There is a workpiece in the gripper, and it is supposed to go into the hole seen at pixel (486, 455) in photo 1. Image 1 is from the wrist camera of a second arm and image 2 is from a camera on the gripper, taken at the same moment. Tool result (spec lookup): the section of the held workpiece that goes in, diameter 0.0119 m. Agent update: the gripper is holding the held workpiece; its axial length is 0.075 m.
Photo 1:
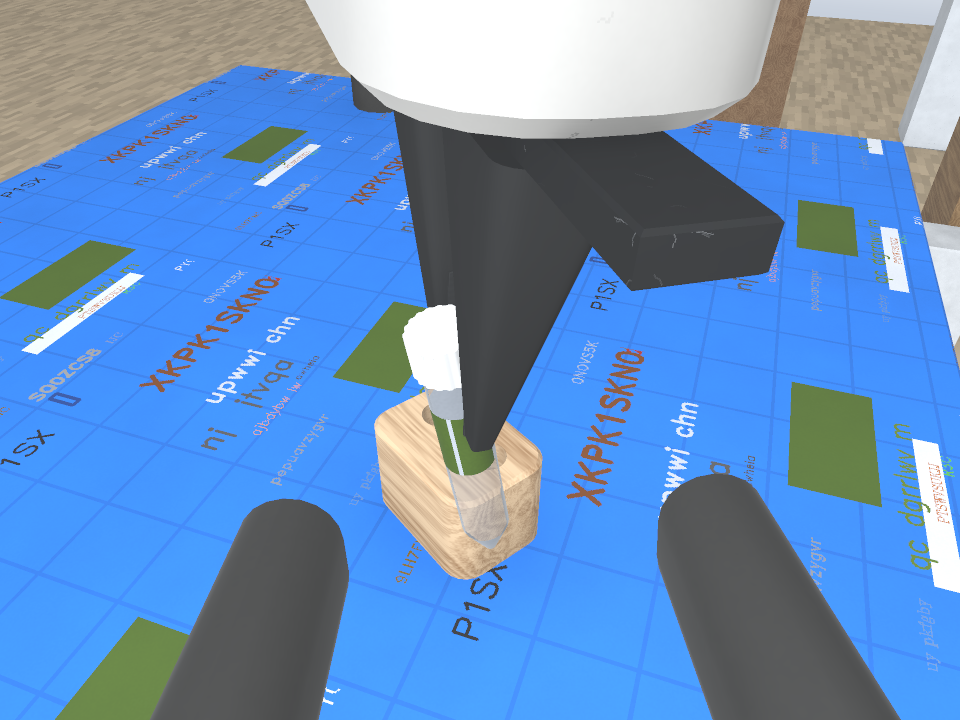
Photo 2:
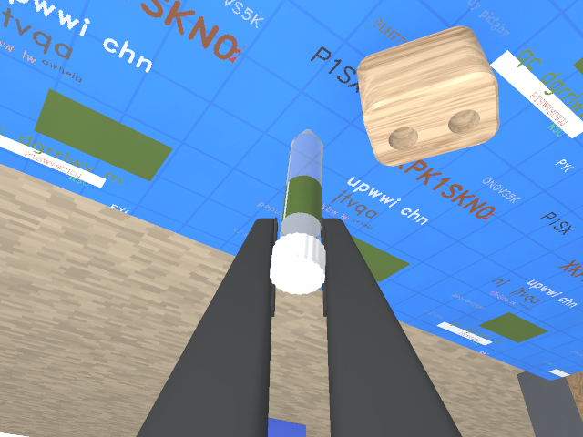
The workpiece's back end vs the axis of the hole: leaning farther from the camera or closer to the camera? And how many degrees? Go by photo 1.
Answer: Closer, 5.8°
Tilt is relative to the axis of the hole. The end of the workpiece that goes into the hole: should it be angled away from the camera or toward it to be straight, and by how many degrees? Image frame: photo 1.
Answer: Toward the camera, 5.8°
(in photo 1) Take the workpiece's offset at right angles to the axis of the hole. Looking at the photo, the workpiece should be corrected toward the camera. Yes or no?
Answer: No
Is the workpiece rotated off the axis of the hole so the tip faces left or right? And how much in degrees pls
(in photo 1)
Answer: Right, 7.8°
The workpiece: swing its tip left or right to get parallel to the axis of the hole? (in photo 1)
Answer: Left
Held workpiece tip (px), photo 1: x=490, y=543
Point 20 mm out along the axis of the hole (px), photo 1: x=487, y=407
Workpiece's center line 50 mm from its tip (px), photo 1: x=460, y=415
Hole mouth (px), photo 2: x=403, y=138
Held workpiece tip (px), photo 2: x=308, y=132
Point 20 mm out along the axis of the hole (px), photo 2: x=410, y=171
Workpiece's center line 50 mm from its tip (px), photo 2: x=301, y=216
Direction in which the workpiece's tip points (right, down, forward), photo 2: [0.05, -0.67, 0.74]
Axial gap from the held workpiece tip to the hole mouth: 10.5 mm
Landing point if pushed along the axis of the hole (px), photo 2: x=307, y=115
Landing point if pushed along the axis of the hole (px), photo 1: x=490, y=568
